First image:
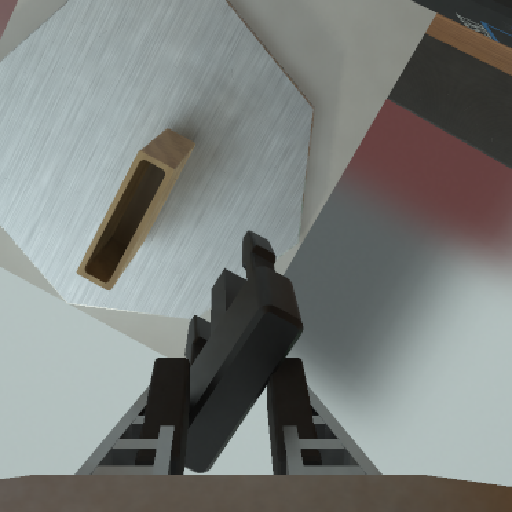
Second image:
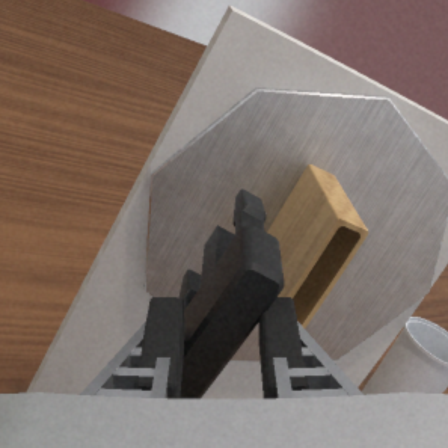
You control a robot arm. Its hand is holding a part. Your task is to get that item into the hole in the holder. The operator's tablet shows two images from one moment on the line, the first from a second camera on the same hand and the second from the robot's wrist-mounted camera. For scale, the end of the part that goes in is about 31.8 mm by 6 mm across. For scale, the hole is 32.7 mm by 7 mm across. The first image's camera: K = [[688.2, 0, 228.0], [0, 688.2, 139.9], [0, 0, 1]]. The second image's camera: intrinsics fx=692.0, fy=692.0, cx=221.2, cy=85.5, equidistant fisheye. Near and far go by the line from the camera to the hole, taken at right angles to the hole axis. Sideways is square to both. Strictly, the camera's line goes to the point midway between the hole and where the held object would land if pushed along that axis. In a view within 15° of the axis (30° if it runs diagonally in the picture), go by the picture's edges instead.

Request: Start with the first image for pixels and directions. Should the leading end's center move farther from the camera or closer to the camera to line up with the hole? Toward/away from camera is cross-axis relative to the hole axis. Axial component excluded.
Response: Closer
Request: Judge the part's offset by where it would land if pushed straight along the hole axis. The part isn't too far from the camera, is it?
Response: Yes, it is.
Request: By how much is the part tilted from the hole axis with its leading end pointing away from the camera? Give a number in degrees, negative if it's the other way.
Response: -0.3
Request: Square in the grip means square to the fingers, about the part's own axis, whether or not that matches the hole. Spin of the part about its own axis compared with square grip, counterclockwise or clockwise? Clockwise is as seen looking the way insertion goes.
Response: Clockwise
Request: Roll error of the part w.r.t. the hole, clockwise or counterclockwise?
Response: Clockwise
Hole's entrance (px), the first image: (124, 222)
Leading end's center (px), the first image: (228, 283)
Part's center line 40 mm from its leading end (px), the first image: (232, 376)
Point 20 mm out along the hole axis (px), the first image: (101, 248)
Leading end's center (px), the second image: (221, 240)
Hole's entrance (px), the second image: (318, 279)
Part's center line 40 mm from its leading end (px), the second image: (217, 327)
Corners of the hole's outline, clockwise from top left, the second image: (340, 224), (362, 234), (298, 330), (276, 322)
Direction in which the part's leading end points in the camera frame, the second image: [0.02, -0.22, 0.98]
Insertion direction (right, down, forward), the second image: [-0.09, -0.28, 0.96]
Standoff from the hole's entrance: 1 mm
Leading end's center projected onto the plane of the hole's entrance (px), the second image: (221, 237)
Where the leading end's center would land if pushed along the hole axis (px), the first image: (229, 281)
